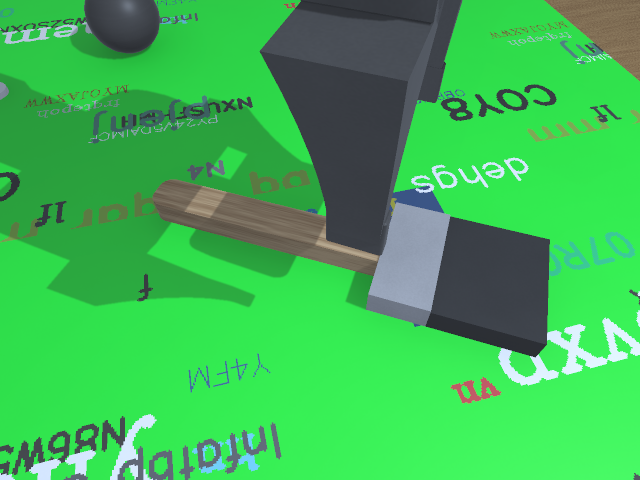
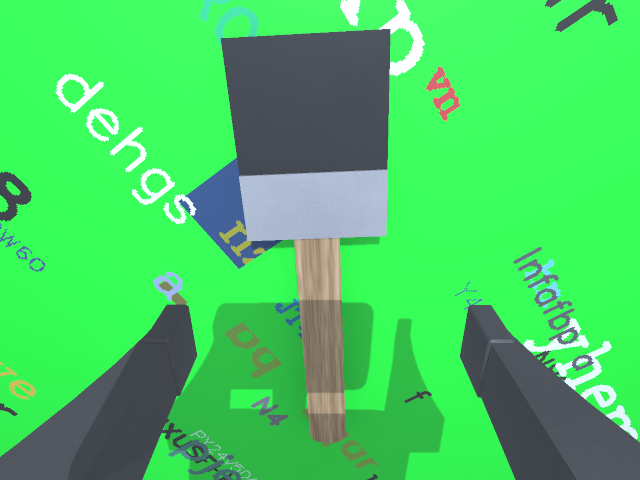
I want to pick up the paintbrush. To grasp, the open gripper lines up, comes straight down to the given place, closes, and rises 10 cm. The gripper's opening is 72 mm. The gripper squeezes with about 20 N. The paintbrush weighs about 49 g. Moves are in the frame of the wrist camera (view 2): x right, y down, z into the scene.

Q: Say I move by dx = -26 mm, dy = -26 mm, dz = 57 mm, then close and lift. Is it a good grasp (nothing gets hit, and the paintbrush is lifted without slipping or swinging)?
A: No.

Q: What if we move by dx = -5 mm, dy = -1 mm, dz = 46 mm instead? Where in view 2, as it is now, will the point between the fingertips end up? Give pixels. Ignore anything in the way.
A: (312, 300)

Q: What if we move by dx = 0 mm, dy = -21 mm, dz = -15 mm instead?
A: (328, 255)

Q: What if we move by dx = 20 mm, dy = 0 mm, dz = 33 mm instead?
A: (381, 309)

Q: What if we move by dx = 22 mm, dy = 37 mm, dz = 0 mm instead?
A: (408, 468)

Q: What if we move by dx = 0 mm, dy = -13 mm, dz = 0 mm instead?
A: (327, 282)

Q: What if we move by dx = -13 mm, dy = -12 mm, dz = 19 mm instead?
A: (284, 279)

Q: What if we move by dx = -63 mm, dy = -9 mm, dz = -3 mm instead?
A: (84, 299)

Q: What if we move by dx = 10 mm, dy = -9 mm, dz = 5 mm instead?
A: (361, 295)
